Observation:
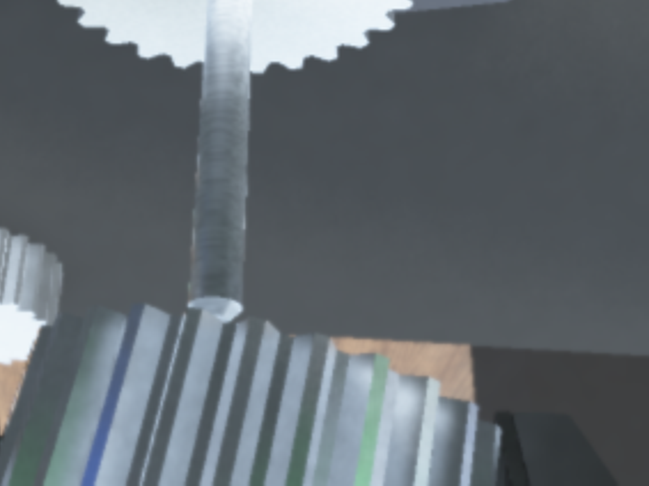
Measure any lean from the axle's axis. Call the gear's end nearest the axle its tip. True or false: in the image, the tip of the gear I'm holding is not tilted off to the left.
True

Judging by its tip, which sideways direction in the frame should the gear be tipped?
Left

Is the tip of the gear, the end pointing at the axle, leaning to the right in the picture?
Yes

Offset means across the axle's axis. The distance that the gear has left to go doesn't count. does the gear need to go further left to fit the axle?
yes

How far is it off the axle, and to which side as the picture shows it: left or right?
5.6 mm to the right

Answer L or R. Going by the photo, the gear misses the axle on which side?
R
